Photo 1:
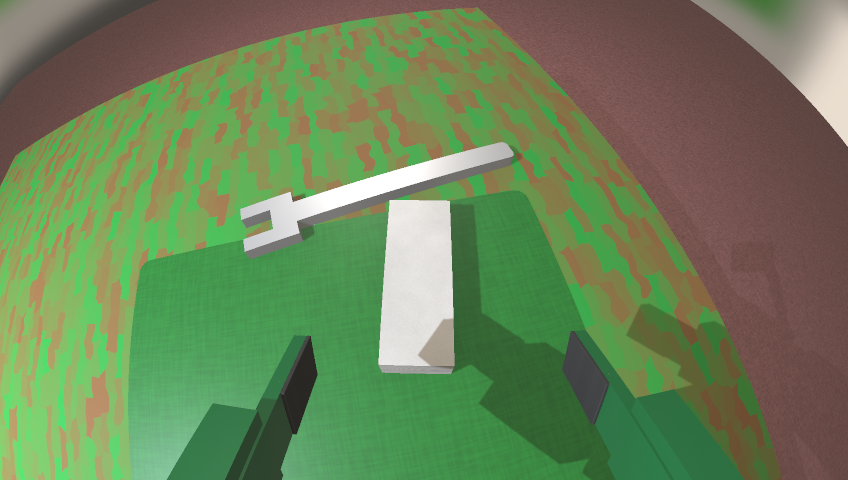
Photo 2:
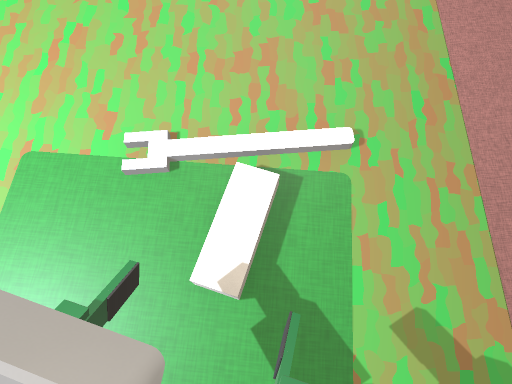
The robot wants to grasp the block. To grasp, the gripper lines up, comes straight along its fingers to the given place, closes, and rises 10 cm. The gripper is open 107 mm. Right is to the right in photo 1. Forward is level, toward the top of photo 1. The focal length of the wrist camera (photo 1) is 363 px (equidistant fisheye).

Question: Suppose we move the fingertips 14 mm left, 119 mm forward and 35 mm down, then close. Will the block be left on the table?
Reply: Yes

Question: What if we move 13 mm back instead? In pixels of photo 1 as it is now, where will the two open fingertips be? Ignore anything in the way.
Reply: [311, 384] and [569, 378]

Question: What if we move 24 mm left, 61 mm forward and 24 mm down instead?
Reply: [298, 256] and [491, 256]

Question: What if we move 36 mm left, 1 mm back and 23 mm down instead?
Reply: [258, 362] and [476, 368]

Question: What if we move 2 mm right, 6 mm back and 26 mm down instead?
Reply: [331, 379] and [551, 374]
